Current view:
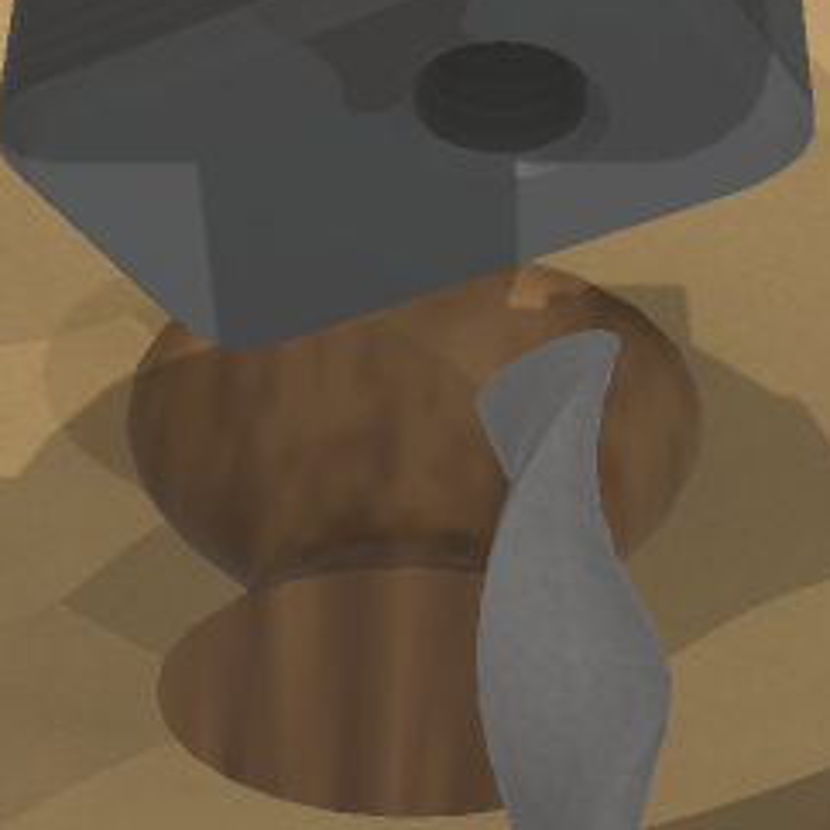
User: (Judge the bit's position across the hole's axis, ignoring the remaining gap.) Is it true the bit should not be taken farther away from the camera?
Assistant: Yes
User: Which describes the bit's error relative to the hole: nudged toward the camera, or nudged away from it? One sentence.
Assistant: It's nudged away from the camera.
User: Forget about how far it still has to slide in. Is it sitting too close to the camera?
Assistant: No
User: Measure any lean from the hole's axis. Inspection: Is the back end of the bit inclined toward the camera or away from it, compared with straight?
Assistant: The back end is inclined 6° toward the camera.
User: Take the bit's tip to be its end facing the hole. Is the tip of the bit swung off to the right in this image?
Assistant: No.
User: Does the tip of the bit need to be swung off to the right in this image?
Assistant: Yes.
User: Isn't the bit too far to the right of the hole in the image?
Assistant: Yes
